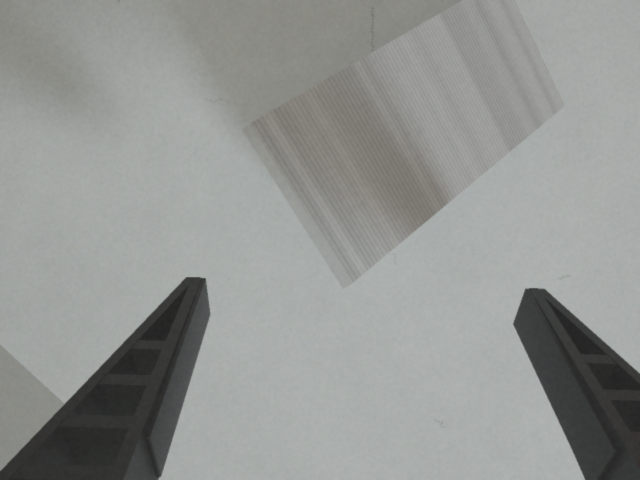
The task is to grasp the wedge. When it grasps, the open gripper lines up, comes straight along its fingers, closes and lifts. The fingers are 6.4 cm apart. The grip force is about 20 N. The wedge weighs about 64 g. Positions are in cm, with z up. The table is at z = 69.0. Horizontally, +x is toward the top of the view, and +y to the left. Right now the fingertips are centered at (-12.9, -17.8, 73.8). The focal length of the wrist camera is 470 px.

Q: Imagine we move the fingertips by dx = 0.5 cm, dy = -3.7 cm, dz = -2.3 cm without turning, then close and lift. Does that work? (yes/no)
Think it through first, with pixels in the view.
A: Open fingertips: (374, 243) and (629, 251)
Their height above the table: 2.5 cm
Way in: a finger hits the wedge at (365, 272).
Answer: no

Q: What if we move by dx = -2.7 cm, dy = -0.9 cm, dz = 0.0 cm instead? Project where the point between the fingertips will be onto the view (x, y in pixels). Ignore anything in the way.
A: (400, 417)

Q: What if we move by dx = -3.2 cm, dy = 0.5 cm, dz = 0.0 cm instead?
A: (338, 436)
